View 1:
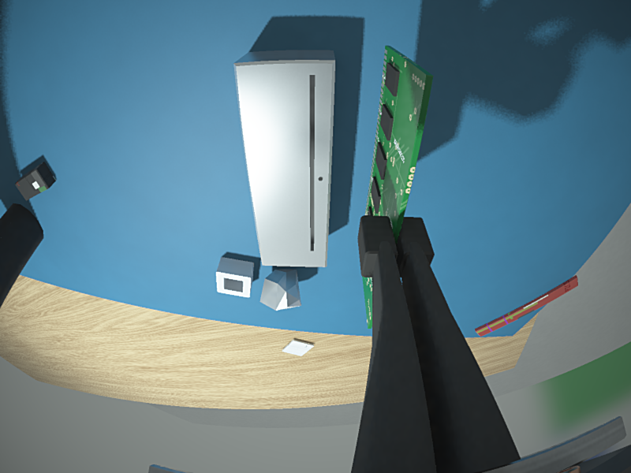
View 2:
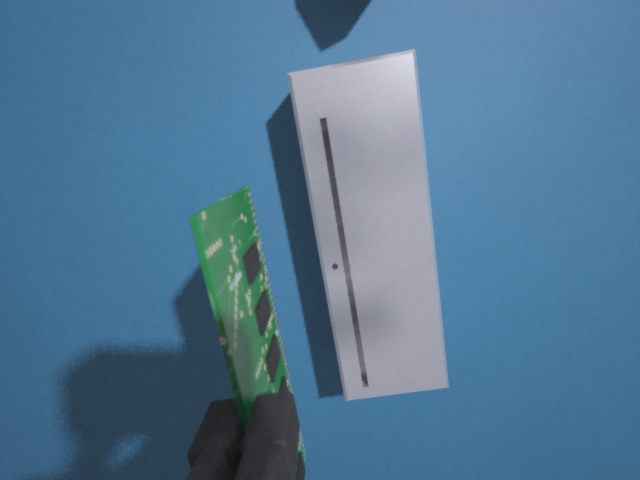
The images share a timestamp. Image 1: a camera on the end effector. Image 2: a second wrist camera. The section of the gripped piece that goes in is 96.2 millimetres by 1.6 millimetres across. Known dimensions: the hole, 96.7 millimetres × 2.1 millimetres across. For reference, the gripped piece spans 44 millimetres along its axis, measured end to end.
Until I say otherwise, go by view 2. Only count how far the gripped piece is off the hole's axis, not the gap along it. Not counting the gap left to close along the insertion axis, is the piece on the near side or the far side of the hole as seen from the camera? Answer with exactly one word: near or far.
far
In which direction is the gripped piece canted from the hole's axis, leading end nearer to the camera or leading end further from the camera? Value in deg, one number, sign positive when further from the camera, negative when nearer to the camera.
-1
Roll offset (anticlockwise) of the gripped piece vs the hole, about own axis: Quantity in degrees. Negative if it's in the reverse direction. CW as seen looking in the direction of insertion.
0
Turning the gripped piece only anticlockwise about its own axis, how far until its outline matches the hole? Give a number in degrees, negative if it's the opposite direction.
0
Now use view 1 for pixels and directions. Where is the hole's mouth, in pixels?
(312, 178)
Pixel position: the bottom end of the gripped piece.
(373, 166)
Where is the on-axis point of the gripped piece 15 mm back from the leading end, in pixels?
(379, 187)
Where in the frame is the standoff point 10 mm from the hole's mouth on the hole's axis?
(311, 191)
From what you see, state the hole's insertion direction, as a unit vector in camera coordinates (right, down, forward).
[0.02, -0.69, 0.72]
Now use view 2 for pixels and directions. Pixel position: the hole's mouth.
(346, 264)
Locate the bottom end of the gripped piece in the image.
(278, 334)
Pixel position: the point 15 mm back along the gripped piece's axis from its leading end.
(271, 361)
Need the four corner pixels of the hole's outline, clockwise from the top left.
(320, 125), (327, 124), (367, 382), (362, 382)
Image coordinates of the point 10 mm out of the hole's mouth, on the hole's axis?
(347, 274)
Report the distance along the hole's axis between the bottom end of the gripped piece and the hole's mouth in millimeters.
13.5 mm
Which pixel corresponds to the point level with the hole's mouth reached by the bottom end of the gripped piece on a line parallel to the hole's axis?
(283, 316)
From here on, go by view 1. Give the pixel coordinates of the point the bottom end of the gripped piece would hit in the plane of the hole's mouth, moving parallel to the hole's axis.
(369, 150)
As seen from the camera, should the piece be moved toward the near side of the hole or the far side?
far
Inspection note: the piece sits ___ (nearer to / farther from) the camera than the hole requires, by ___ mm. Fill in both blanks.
Nearer to, 12.2 mm
